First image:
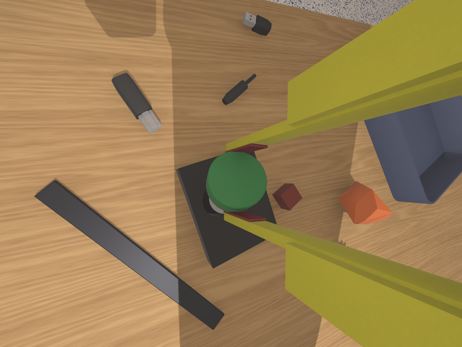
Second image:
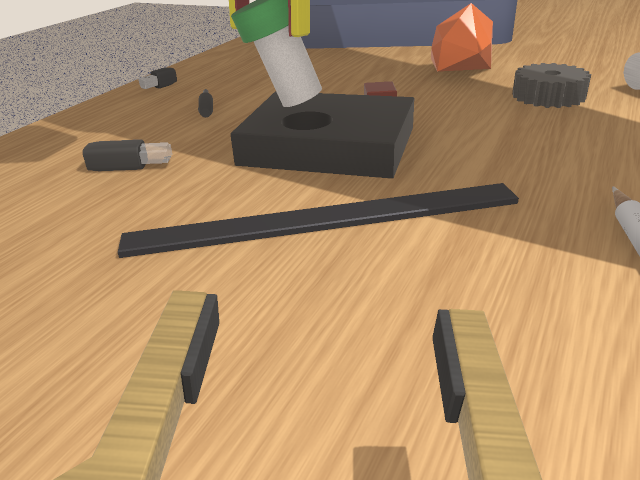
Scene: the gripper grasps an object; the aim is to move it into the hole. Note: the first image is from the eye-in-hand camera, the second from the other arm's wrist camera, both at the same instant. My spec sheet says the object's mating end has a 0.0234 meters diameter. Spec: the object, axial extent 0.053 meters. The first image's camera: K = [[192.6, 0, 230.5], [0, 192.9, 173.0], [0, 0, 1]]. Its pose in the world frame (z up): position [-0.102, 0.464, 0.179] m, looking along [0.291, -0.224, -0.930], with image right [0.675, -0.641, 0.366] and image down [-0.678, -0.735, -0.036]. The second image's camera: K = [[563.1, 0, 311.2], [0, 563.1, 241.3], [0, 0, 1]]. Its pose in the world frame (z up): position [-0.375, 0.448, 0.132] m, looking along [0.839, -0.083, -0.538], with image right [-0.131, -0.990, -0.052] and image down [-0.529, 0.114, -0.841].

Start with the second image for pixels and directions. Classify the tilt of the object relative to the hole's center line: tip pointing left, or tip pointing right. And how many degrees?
right, 20.0°
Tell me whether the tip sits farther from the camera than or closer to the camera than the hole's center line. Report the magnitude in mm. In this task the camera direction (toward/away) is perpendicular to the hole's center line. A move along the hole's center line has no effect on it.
farther, 1 mm
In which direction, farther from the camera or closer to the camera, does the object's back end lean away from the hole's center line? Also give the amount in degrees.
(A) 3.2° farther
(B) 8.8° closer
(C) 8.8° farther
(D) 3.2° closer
A
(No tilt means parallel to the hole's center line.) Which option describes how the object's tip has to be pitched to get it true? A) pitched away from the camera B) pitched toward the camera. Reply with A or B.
A
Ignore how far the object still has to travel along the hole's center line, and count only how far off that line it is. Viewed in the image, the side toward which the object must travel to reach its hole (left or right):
Right
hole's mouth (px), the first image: (218, 199)
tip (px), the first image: (223, 198)
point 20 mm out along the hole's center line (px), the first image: (226, 202)
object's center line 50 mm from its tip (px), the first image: (237, 179)
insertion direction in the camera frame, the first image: [-0.37, 0.04, 0.93]
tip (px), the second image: (302, 96)
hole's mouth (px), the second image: (306, 120)
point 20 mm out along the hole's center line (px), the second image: (304, 84)
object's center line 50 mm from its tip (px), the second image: (262, 6)
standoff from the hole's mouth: 13 mm
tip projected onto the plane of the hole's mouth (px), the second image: (303, 119)
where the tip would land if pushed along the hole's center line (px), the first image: (218, 197)
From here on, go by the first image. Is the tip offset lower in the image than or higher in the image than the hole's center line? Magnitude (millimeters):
higher, 2 mm
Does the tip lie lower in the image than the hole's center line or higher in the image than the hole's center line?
higher
